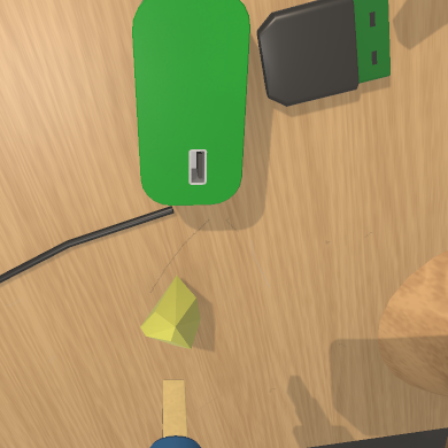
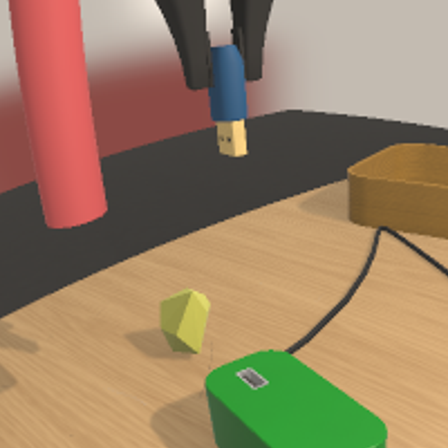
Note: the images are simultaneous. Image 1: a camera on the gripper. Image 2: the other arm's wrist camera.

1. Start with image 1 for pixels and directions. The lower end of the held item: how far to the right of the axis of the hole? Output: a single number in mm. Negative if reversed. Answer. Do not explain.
-11.4
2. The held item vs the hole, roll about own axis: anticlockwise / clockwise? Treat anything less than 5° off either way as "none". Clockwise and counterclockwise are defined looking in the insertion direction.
none
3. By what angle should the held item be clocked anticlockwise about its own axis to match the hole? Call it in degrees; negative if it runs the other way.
1.8
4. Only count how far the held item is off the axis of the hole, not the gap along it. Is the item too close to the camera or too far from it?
Too far
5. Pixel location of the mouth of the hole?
[197, 167]
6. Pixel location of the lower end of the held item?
[173, 398]
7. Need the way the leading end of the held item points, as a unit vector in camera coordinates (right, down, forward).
[0.00, -0.46, 0.89]
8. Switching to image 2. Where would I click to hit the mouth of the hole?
[252, 378]
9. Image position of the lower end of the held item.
[233, 153]
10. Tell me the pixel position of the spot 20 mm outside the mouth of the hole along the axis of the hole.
[246, 329]
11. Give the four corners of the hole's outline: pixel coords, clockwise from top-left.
[238, 373], [249, 369], [266, 383], [255, 387]
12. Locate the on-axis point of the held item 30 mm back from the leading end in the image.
[224, 66]
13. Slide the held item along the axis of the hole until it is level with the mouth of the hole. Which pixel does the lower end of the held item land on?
[253, 350]
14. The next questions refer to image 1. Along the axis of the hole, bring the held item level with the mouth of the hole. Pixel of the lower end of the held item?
[169, 208]
